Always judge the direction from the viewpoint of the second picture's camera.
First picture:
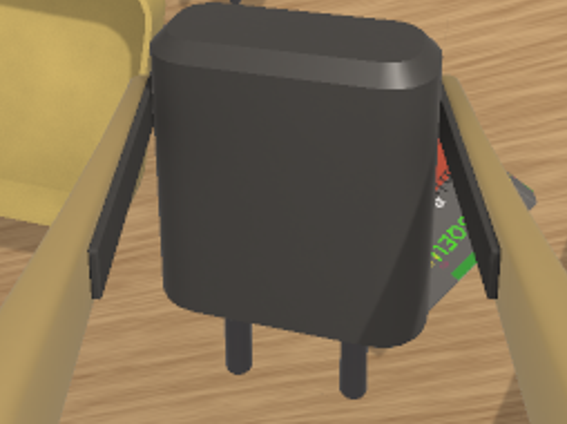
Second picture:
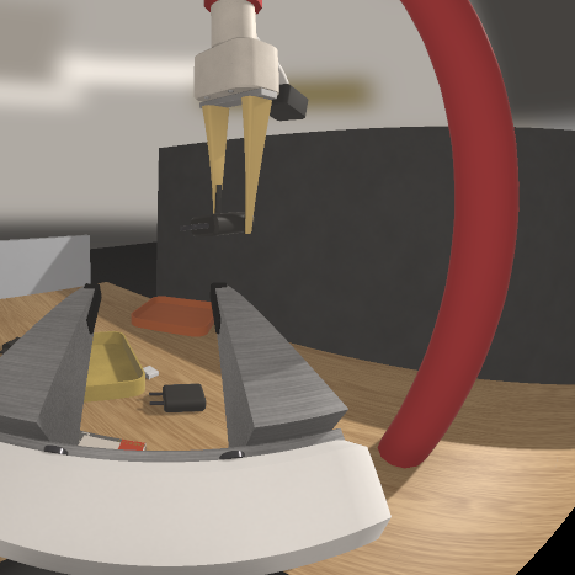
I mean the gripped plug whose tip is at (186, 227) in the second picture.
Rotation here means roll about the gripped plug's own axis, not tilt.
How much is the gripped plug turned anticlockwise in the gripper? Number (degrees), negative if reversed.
14

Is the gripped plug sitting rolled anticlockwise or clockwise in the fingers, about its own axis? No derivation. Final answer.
Anticlockwise
